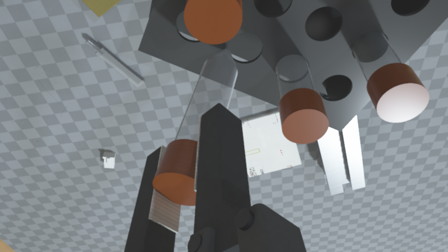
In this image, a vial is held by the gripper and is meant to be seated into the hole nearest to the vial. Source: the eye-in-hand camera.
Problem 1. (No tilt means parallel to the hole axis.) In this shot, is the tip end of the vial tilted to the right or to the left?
It's tilted to the right.
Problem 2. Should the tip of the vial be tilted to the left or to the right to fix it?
The tip should be tilted to the left.
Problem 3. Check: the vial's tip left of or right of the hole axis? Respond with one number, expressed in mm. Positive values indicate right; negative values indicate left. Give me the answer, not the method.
-8.8
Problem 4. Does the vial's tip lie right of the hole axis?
no
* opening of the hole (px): [245, 48]
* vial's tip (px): [226, 52]
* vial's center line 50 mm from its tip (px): [200, 128]
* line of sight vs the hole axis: 29°
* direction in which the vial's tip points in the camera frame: [0.20, -0.72, 0.67]
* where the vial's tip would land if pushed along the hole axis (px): [226, 49]
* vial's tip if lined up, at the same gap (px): [245, 50]
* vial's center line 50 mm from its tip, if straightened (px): [224, 121]
